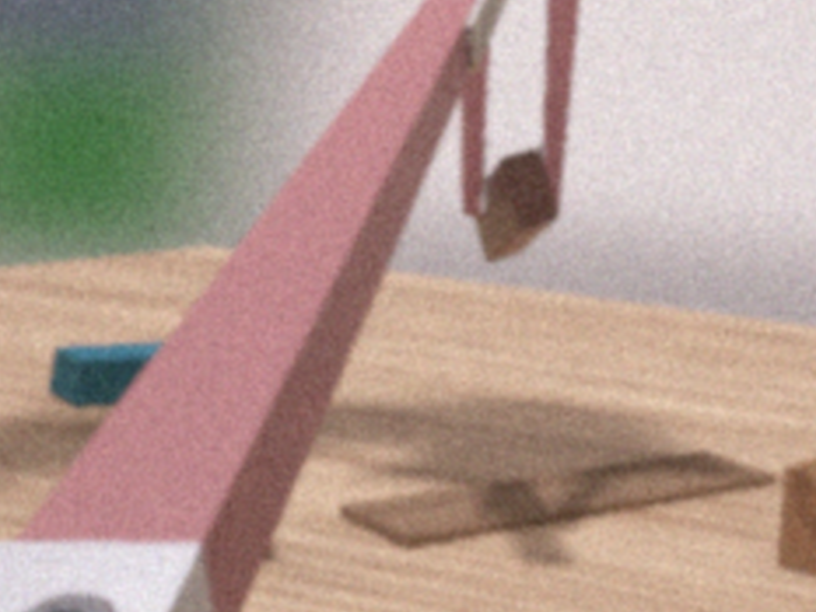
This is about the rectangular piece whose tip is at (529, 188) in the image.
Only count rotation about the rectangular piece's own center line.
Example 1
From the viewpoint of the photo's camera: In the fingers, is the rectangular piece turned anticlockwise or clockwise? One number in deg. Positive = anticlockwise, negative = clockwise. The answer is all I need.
19
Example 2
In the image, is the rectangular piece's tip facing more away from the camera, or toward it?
Toward
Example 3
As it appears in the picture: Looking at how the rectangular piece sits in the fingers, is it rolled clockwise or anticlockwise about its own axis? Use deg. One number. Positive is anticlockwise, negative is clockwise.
19
